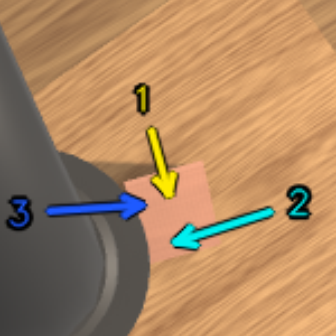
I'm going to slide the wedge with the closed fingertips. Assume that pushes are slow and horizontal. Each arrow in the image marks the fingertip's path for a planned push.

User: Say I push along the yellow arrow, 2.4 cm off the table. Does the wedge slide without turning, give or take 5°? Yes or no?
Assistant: Yes
